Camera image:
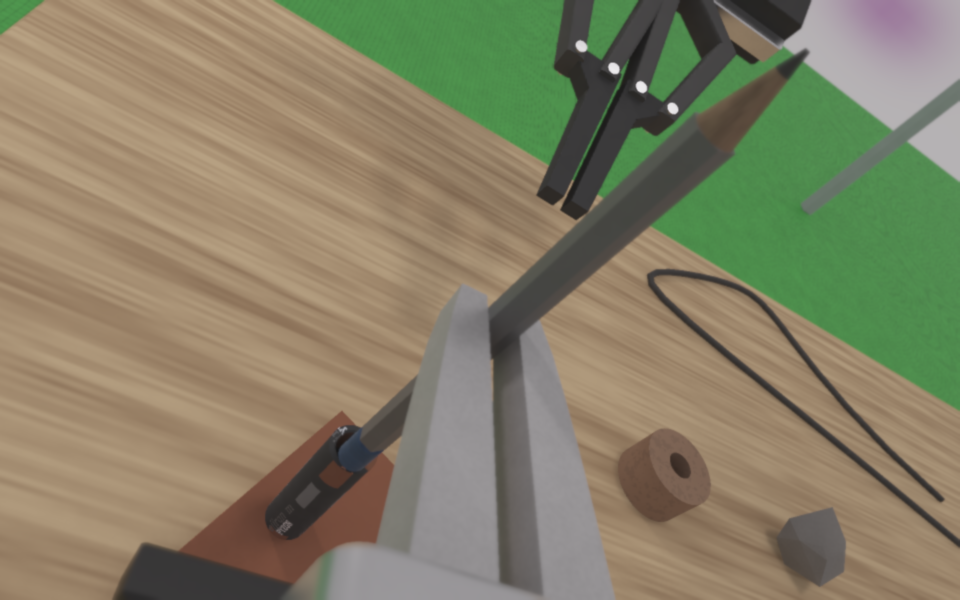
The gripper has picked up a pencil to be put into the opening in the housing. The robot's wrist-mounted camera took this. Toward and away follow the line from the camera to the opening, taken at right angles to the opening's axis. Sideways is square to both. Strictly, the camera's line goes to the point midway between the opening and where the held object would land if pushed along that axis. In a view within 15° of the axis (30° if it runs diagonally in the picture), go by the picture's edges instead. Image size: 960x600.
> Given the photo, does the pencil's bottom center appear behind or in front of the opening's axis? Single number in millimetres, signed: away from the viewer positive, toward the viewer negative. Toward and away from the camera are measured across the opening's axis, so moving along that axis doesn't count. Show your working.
Bottom at (351, 457), opening at (354, 448)
Gap along the axis ≈ 1.3 mm
Pushed straight in, it lands at (349, 459)
Its miss has a component of 11.0 px toward the viewer
Scale that way ≈ 3.18 px/mm
Offset = 11.0 / 3.18 = 3.5 mm
Answer: -3.5
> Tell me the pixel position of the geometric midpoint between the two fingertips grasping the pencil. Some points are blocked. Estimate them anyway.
(490, 312)
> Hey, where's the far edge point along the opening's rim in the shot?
(365, 437)
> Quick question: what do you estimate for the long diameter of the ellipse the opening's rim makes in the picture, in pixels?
38
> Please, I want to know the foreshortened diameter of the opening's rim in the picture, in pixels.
32
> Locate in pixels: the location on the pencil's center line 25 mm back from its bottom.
(392, 421)
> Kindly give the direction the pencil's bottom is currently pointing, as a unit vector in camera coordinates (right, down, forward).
[-0.52, 0.51, 0.68]
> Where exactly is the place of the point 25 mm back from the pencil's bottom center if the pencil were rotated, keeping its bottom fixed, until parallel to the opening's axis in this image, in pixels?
(393, 415)
